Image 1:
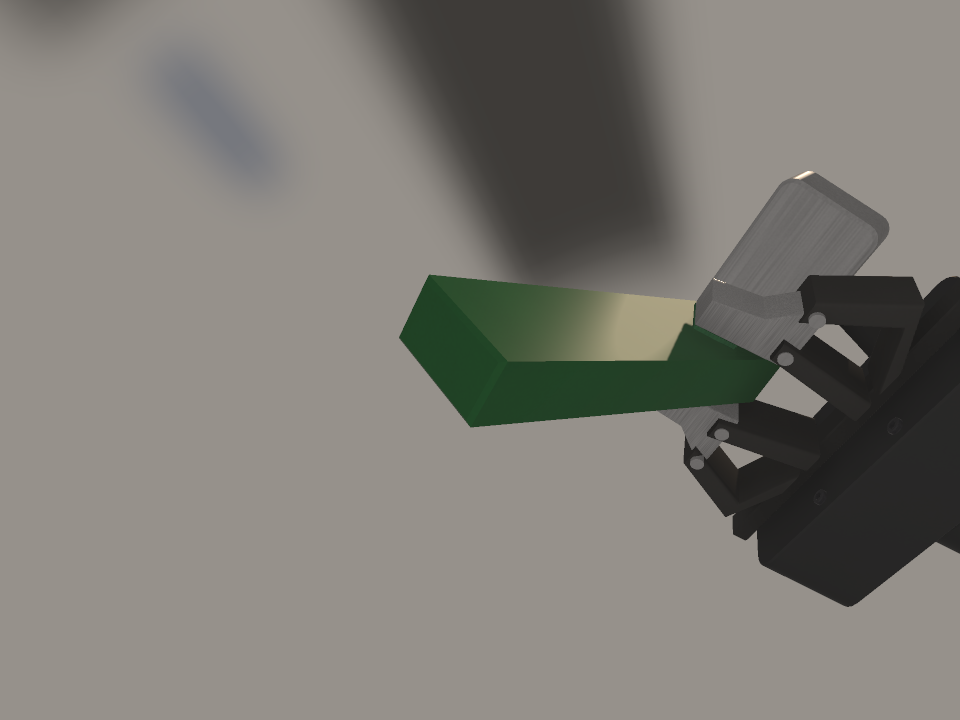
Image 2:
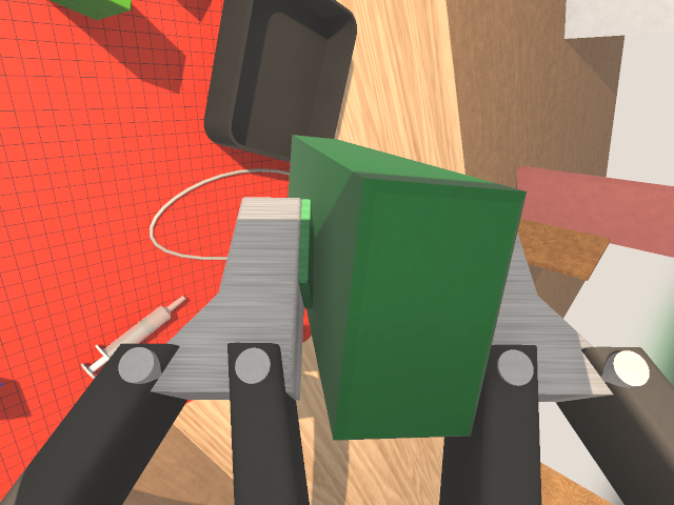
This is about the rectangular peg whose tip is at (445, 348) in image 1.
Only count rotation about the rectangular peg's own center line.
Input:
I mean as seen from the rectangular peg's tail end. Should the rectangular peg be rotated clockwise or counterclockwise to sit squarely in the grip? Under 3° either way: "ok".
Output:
counterclockwise
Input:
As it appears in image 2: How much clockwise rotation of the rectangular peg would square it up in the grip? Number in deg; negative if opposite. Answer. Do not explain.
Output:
-5
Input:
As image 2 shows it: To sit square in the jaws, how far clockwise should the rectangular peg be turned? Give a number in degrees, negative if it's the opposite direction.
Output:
-5
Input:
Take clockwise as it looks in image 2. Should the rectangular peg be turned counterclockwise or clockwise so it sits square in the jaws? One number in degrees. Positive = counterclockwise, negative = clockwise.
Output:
5
